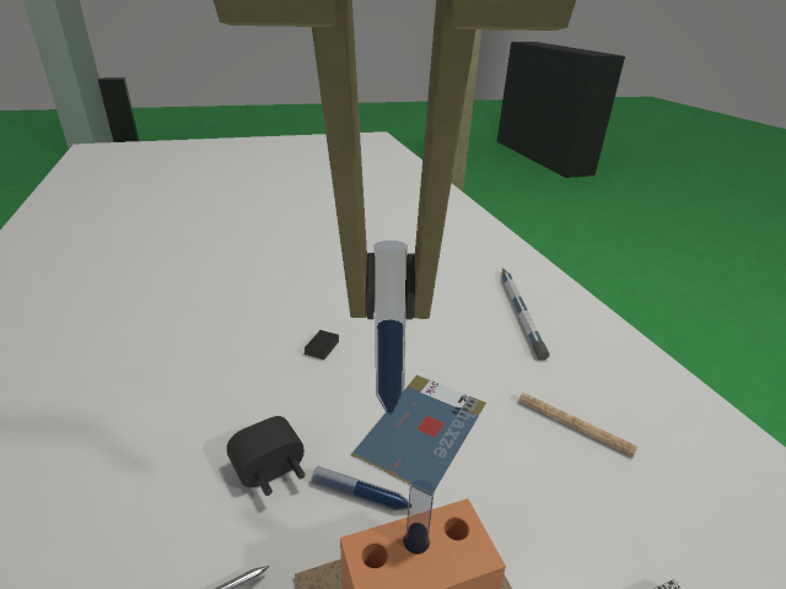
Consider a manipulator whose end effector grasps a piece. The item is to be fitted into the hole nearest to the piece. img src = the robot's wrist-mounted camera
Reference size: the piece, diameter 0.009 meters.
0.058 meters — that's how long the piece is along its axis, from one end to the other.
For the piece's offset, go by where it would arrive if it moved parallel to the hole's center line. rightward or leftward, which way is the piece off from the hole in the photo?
rightward
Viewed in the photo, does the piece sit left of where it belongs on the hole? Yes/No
No
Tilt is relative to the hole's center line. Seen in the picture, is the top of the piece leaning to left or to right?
left
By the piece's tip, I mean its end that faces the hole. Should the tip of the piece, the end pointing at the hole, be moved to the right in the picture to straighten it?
No
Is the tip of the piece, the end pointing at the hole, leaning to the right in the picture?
Yes
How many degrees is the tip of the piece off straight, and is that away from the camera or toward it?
4.8°, toward the camera
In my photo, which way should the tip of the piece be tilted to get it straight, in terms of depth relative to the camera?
Away from the camera
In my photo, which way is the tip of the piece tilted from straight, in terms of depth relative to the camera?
Toward the camera
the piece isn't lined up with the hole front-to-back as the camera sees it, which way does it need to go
forward, toward the camera
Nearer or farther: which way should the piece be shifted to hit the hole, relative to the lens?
Nearer
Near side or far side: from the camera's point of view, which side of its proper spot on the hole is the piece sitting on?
Far side
